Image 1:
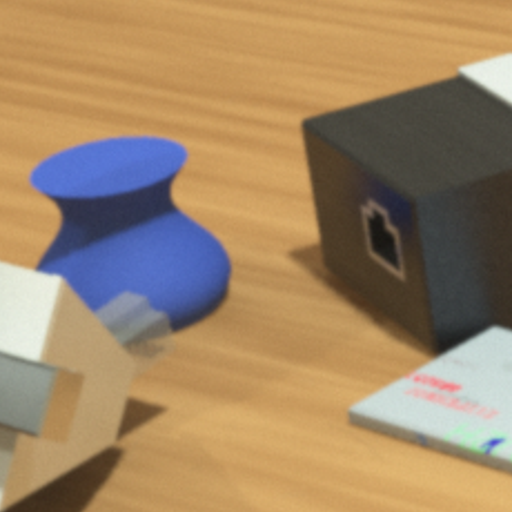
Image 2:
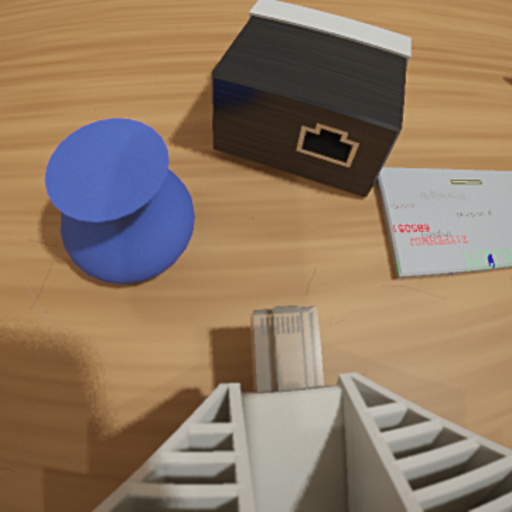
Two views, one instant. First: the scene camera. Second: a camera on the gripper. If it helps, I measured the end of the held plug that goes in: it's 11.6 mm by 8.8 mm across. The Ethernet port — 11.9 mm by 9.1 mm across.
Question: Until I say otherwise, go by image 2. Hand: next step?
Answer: Swing the held plug's rear end 23° left and 7° to the near side, pivoting on its tip. Twist it 2° counterclockwise, as seen from its rear end. Move the held plug 1.7 mm left and 0.7 mm to the near side. Then guide it straight in.
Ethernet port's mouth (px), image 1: (383, 242)
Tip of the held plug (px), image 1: (146, 323)
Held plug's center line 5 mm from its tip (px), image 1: (123, 339)
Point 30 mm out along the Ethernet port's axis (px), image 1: (211, 294)
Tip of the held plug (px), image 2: (282, 311)
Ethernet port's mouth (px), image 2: (326, 147)
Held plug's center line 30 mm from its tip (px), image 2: (291, 468)
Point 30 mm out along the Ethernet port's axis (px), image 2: (293, 253)
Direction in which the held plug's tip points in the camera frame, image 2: [-0.03, -0.86, 0.51]
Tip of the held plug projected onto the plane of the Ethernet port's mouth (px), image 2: (332, 150)
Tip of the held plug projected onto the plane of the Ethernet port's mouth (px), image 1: (388, 249)
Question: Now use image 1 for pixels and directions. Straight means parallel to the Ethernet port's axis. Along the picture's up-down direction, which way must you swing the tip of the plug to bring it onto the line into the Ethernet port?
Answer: Downward
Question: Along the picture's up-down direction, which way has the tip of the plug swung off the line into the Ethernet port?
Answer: Upward
